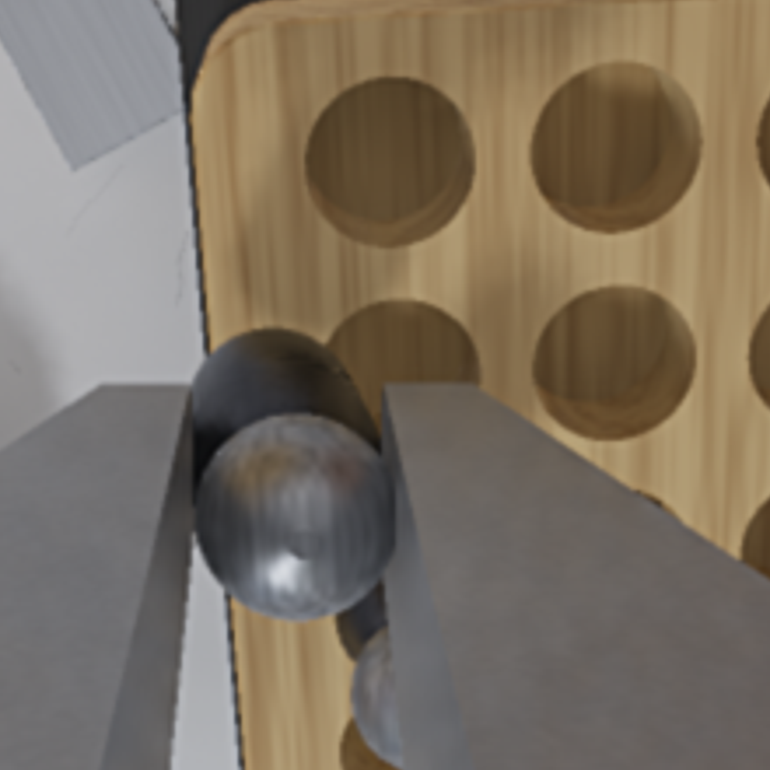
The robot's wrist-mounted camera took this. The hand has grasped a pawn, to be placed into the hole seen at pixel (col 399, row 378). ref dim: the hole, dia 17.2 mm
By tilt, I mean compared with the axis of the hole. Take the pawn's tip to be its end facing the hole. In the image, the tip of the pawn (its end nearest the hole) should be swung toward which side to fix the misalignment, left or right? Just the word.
right

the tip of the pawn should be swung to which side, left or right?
right

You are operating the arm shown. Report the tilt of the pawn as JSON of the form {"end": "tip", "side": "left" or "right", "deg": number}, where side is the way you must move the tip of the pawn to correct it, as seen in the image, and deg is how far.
{"end": "tip", "side": "right", "deg": 3.6}

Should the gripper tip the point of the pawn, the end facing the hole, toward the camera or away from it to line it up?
Toward the camera

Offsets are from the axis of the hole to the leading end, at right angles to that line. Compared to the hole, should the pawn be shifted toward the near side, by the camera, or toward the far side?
Toward the far side, 2 mm.

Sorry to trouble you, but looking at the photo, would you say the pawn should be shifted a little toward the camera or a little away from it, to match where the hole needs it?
away

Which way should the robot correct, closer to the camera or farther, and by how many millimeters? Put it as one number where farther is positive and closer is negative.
+2 mm

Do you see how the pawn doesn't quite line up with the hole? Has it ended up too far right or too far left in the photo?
It's ended up too far left.

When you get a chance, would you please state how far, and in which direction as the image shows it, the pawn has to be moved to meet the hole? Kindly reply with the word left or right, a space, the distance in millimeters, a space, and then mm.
right 13 mm
